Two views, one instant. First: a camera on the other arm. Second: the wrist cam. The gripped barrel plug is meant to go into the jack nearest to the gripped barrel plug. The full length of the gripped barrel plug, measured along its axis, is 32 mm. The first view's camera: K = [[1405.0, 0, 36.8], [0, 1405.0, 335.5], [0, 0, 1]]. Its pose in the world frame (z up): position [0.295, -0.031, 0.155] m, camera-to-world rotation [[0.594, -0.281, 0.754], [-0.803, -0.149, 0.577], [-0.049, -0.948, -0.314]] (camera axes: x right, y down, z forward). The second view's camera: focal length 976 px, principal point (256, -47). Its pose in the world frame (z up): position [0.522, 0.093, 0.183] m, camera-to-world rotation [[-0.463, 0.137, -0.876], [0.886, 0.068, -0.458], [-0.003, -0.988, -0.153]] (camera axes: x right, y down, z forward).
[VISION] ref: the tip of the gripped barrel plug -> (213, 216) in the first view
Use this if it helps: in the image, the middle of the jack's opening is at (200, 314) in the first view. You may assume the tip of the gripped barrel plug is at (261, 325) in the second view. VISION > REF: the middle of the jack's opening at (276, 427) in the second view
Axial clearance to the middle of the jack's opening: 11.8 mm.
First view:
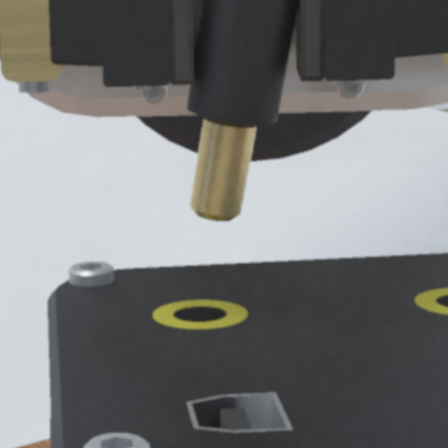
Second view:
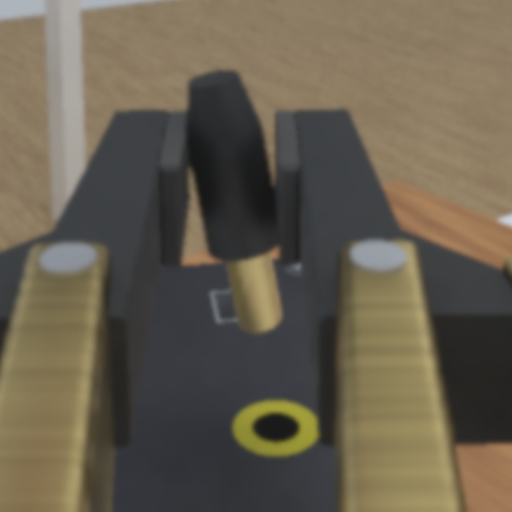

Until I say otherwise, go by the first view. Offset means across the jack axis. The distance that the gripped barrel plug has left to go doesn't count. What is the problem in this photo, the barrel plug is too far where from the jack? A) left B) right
B
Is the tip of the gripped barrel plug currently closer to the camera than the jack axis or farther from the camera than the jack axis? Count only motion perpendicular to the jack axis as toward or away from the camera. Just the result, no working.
closer
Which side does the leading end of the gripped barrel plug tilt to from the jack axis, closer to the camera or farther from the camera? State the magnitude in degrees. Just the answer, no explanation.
0 deg
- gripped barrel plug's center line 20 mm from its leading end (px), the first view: (246, 26)
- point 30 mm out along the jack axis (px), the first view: (196, 40)
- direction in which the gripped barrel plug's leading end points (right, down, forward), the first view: [-0.12, 0.93, 0.33]
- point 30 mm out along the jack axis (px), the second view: (276, 193)
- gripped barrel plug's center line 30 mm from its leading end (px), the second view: (216, 93)
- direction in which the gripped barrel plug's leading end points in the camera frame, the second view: [0.18, 0.97, 0.16]
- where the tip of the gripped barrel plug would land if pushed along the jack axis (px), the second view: (261, 413)
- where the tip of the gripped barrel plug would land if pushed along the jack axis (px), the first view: (215, 322)
